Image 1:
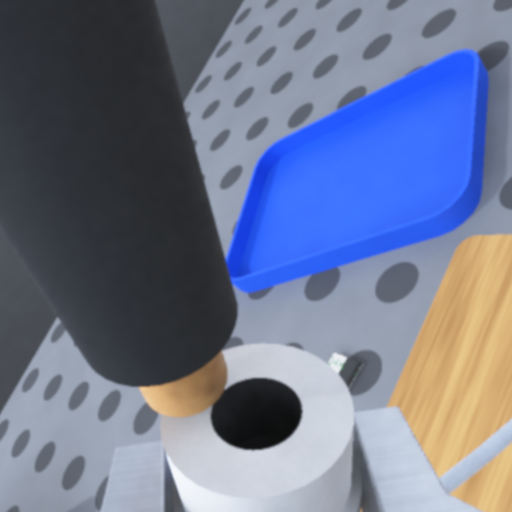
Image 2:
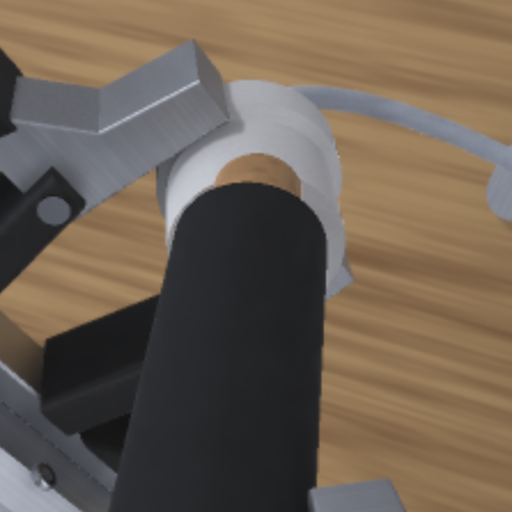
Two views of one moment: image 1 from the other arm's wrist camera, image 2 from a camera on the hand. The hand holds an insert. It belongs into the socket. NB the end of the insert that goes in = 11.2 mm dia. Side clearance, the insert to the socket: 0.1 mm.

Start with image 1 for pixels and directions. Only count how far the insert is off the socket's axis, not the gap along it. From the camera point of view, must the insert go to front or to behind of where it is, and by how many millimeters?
To front, 6.4 mm
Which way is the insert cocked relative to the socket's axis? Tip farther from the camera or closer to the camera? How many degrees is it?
Farther, 6.6°
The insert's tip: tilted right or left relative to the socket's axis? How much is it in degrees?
Right, 5.3°
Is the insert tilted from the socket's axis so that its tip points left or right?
Right
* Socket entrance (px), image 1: (256, 411)
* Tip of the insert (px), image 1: (186, 381)
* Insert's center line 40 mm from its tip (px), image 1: (56, 89)
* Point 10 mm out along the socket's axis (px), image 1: (248, 355)
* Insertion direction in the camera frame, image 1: [0.07, 0.71, 0.70]
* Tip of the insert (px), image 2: (258, 189)
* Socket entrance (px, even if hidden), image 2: (256, 249)
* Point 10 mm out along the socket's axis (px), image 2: (261, 295)
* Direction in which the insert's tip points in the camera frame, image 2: [0.13, -0.67, 0.73]
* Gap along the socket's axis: 1.1 mm
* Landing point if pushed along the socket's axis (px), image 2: (257, 184)
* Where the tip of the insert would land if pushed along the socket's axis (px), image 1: (187, 387)
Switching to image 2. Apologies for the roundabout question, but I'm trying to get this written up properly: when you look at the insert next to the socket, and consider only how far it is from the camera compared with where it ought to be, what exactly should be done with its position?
Move it farther from the camera
